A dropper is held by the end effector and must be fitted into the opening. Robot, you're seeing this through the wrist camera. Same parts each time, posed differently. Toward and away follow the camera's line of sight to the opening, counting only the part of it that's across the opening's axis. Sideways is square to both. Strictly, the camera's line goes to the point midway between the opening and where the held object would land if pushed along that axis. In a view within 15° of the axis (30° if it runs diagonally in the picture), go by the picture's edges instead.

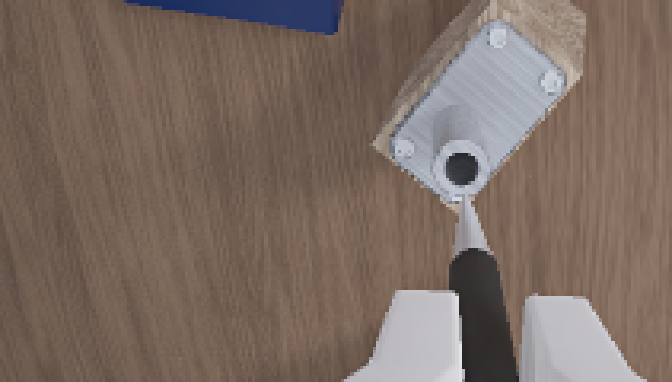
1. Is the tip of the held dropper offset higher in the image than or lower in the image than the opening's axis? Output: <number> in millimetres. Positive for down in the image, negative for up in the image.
0.0
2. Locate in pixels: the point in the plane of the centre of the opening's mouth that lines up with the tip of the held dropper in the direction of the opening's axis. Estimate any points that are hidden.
(461, 169)

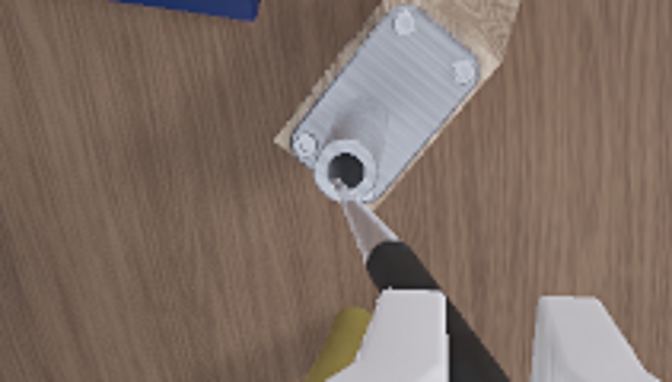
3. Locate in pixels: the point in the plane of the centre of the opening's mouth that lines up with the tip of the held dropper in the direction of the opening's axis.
(339, 171)

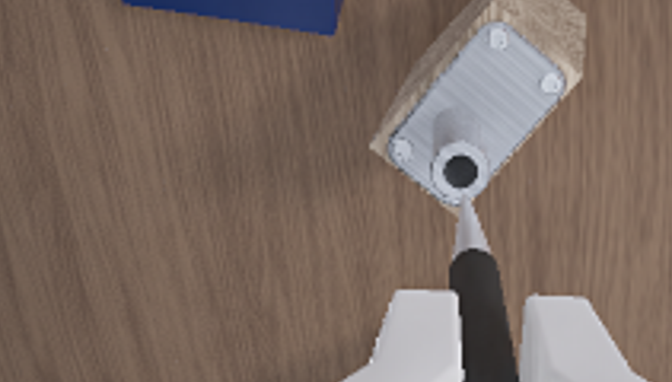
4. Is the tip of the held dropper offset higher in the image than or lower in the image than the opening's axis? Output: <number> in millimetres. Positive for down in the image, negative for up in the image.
-0.1
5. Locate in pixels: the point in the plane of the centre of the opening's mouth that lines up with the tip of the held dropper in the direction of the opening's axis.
(462, 171)

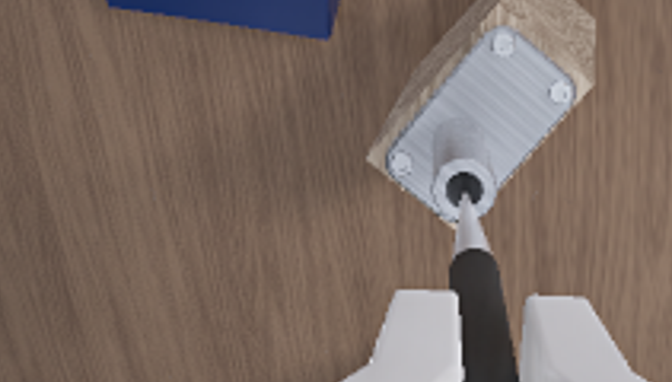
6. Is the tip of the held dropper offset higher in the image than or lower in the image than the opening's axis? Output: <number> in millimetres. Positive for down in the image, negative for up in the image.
-0.1
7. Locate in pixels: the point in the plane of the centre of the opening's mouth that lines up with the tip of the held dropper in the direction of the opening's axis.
(464, 190)

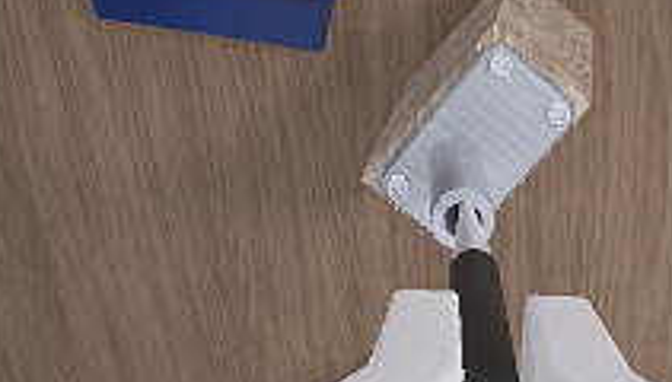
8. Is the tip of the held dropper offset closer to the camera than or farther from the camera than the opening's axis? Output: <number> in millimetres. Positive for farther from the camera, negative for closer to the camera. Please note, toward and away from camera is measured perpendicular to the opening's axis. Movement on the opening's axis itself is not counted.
-5.6
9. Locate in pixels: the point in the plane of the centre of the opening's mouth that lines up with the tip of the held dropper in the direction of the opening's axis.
(465, 196)

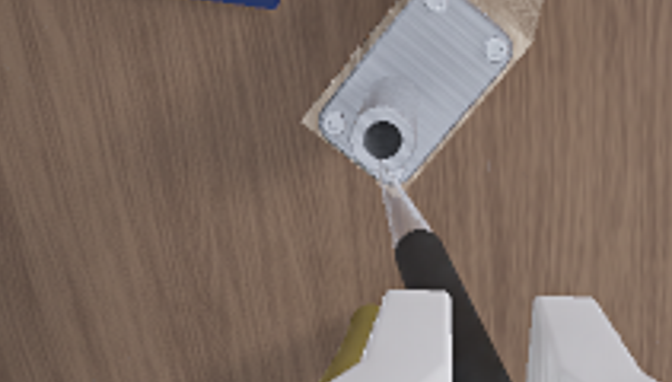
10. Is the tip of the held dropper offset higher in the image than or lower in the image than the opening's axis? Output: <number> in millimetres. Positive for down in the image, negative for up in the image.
+4.4
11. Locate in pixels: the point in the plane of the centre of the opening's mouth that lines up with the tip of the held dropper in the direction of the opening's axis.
(380, 159)

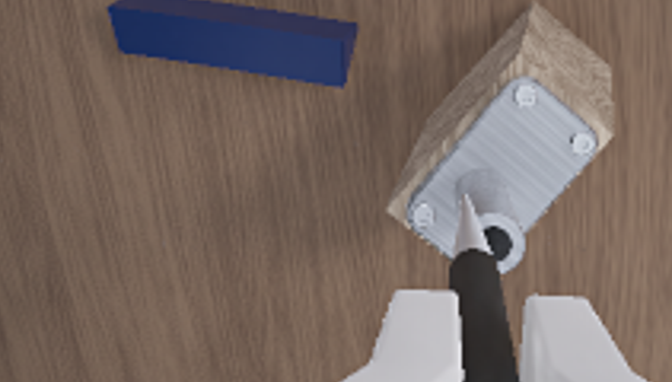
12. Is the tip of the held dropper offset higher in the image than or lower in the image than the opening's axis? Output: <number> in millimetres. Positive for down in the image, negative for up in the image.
-11.5
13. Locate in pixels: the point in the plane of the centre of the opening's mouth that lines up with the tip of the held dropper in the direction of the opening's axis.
(465, 196)

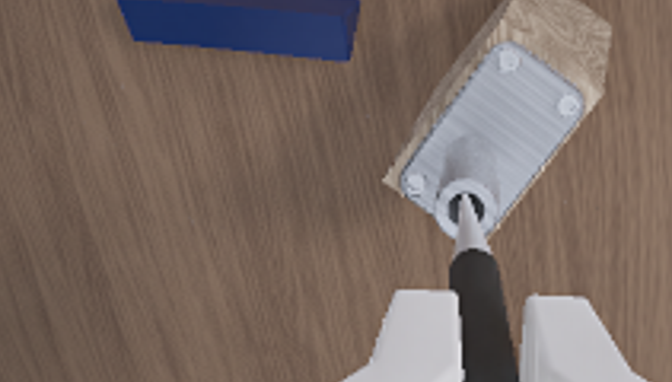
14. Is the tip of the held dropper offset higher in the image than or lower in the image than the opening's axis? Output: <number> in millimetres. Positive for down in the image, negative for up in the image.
-5.0
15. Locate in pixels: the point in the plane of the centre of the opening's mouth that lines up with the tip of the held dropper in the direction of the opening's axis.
(465, 189)
